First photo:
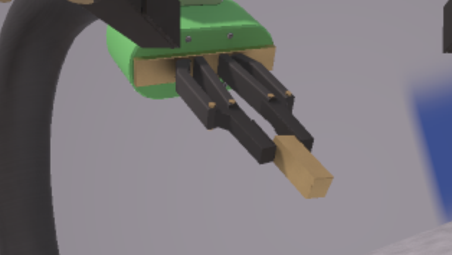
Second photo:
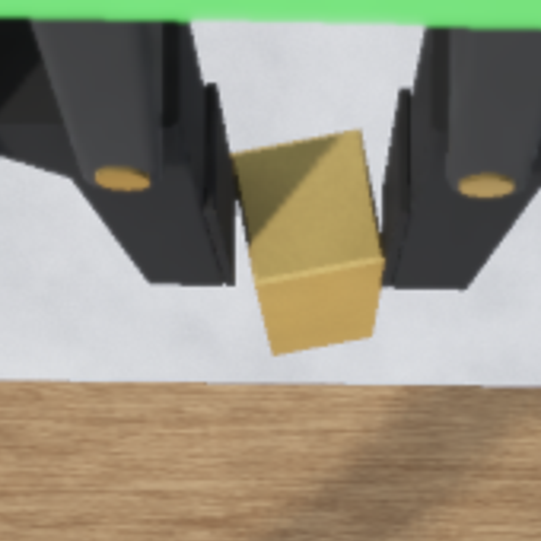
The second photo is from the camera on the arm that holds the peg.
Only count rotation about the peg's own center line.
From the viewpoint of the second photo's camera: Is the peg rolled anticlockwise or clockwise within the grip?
anticlockwise
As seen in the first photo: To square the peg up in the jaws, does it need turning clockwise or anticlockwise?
anticlockwise
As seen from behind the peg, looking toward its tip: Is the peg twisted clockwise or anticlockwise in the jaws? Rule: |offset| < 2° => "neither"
anticlockwise
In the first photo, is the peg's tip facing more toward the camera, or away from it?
toward
